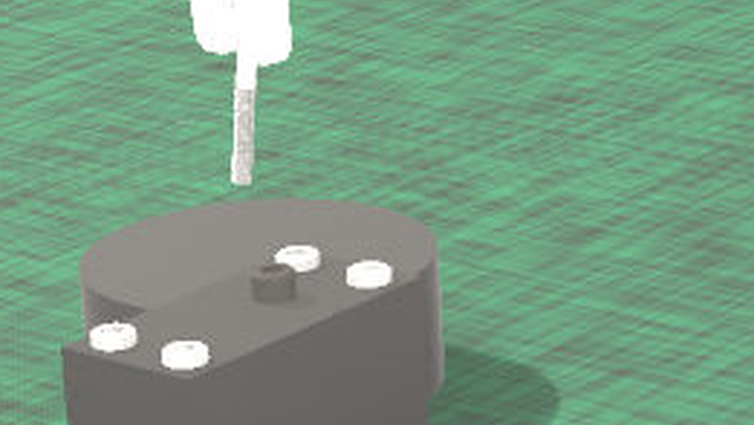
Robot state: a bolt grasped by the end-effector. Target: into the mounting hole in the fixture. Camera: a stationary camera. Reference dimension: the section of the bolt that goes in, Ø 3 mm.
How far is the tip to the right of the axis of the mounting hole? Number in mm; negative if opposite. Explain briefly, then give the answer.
Tip at [241, 181], mounting hole at [272, 269]
Gap along the axis ≈ 12.7 mm
Pushed straight in, it lands at [247, 263]
Its miss has a component of 24.3 px to the left
Scale that way ≈ 6.74 px/mm
Offset = 24.3 / 6.74 = 3.6 mm
Answer: -3.6

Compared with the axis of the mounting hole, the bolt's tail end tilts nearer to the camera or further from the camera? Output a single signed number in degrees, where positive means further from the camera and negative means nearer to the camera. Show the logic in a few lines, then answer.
Tip at [241, 181]
10 mm back along its center line: [244, 116]
If it were straight, that would be at [237, 115]
The difference has a component of 0.5 px nearer to the camera
At about 1.94 px/mm, that's 0.5 / 1.94 = 0.3 mm
Its tail end leans asin(0.3 / 10) = 2° that way, so its tip points further from the camera
Answer: -2

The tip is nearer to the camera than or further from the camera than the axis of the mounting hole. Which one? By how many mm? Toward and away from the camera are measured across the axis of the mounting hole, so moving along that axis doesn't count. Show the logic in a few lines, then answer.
Tip at [241, 181], mounting hole at [272, 269]
Gap along the axis ≈ 12.7 mm
Pushed straight in, it lands at [247, 263]
Its miss has a component of 7.6 px further from the camera
Scale that way ≈ 2.16 px/mm
Offset = 7.6 / 2.16 = 3.5 mm
Answer: Further, 3.5 mm

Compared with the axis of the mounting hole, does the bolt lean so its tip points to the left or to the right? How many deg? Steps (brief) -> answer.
Tip at [241, 181]
10 mm back along its center line: [244, 116]
If it were straight, that would be at [237, 115]
The difference has a component of 7.1 px to the right
At about 6.83 px/mm, that's 7.1 / 6.83 = 1.0 mm
Its tail end leans asin(1.0 / 10) = 6° that way, so its tip points to the left
Answer: Left, 6 degrees
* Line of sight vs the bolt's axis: 71 degrees
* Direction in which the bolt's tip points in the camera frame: [-0.04, 0.90, 0.43]
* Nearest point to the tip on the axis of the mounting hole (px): [266, 186]
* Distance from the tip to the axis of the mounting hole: 5.0 mm
